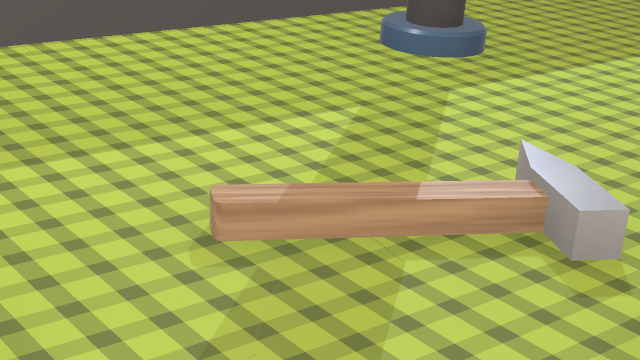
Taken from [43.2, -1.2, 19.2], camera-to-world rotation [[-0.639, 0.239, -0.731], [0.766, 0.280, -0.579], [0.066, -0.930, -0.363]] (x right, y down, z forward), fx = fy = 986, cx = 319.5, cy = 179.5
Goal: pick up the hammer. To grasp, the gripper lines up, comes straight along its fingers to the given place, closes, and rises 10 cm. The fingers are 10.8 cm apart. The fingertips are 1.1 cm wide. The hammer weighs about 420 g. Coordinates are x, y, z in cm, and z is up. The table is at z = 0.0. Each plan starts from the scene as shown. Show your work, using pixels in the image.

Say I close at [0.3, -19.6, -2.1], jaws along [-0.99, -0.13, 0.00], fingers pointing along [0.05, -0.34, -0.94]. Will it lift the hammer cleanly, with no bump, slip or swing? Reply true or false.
Open fingertips: [516, 307] and [589, 232]
Their height above the table: -2.1 cm
Way in: a finger hits the table at [620, 202].
Answer: false

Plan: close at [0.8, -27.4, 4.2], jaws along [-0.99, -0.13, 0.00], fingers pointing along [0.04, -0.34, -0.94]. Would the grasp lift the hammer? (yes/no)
Open fingertips: [386, 134] and [478, 89]
Their height above the table: 4.2 cm
Way in: clear.
Between the pads: nothing. They close 4.5 cm to the side of it.
Answer: no
